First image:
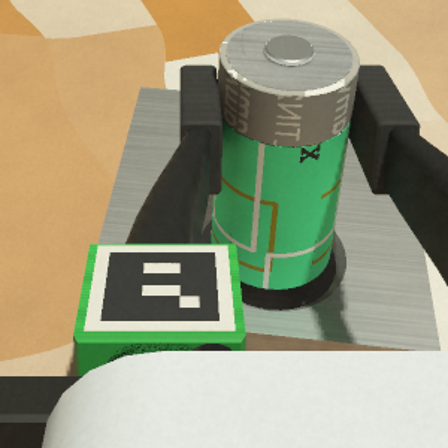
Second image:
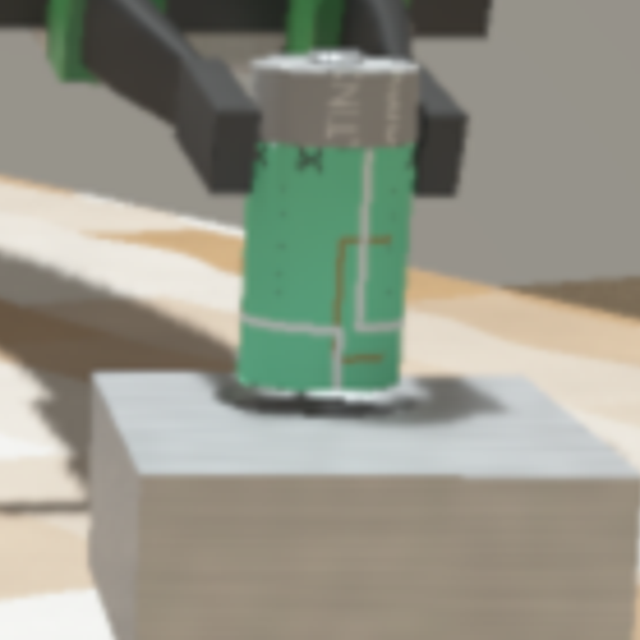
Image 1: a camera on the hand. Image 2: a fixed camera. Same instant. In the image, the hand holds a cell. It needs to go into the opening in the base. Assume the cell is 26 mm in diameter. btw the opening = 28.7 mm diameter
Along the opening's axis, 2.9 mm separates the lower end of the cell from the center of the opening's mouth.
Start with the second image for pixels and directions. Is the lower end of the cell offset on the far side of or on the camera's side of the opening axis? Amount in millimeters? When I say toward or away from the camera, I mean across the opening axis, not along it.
Far side, 0.5 mm
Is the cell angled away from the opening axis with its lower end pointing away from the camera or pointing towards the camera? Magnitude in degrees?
Towards, 0.2°
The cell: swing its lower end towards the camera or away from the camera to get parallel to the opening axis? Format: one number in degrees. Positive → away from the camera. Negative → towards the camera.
0.2
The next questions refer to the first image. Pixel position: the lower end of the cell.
(270, 244)
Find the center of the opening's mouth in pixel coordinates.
(271, 252)
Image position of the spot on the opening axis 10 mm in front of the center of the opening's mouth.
(275, 219)
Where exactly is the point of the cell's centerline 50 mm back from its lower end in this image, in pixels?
(289, 53)
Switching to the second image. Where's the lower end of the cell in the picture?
(318, 380)
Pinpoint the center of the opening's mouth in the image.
(314, 399)
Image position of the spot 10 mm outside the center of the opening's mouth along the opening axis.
(317, 337)
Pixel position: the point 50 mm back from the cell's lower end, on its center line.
(335, 63)
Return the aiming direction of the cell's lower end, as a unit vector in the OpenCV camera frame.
[-0.02, 0.96, 0.27]
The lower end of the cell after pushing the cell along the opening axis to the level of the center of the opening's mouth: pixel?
(317, 398)
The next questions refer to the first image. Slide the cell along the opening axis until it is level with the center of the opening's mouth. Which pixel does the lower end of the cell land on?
(269, 253)
